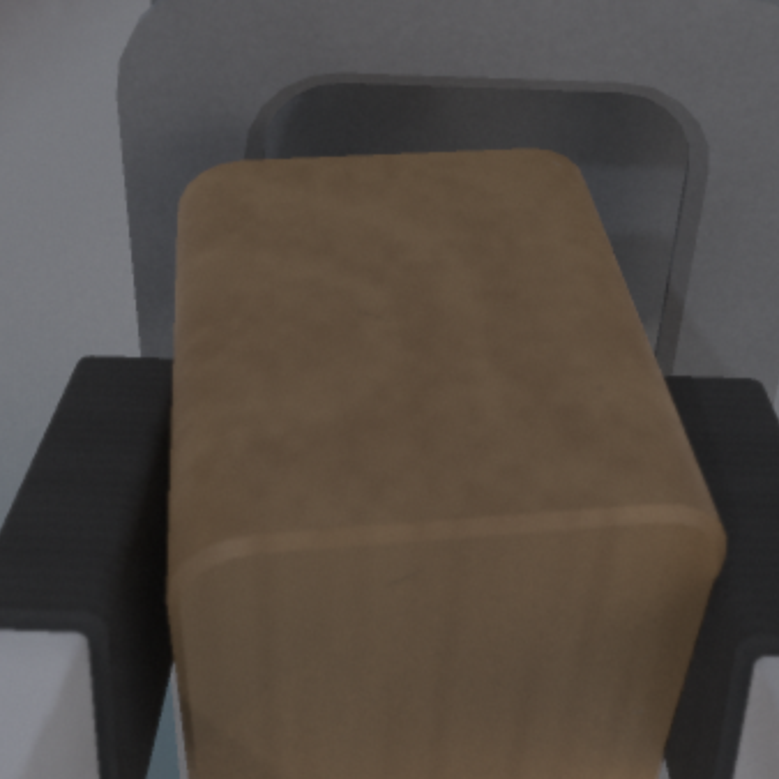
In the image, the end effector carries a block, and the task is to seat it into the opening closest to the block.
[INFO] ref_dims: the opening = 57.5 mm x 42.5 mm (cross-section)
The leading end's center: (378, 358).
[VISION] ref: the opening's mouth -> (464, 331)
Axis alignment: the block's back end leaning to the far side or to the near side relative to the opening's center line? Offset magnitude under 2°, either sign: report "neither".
far side
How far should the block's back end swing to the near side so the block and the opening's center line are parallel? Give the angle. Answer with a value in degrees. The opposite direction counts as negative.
+6
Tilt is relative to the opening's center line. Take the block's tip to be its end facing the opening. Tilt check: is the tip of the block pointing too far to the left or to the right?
left
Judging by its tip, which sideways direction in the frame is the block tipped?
Left
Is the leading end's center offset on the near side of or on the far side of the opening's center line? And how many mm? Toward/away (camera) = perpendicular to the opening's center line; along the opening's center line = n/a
0.2 mm to the near side
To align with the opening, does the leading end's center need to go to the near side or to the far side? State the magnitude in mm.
0.2 mm to the far side
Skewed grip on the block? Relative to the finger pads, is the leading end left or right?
left
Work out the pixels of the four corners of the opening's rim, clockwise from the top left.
(259, 85), (703, 101), (629, 530), (271, 517)
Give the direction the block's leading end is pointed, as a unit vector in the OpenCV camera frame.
[-0.12, -0.59, 0.80]
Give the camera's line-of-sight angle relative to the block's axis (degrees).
45
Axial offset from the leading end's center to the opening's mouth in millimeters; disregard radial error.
4.9 mm
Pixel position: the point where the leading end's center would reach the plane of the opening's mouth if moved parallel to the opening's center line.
(380, 329)
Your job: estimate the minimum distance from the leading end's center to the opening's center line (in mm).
9.1
